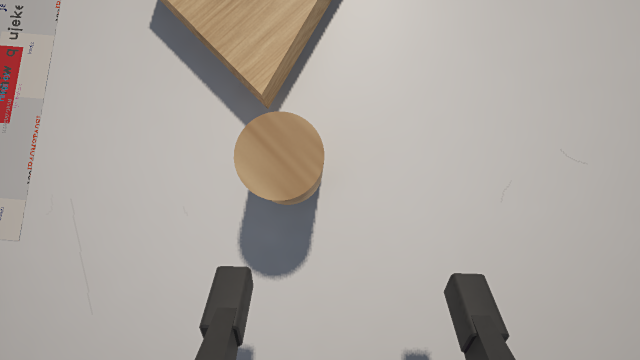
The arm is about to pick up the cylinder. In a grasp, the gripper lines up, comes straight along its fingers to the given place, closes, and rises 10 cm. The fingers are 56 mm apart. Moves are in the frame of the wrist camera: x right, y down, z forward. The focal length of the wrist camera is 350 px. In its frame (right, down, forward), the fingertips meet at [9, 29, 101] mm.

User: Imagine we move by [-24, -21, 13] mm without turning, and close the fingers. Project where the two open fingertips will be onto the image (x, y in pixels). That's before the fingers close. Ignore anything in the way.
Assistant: [186, 200] and [359, 206]

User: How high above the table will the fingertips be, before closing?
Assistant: 27 mm

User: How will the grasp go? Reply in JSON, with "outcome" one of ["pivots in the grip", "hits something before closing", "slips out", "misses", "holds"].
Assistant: {"outcome": "slips out"}

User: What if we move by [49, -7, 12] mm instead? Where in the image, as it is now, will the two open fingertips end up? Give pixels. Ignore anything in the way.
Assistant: [412, 243] and [585, 248]
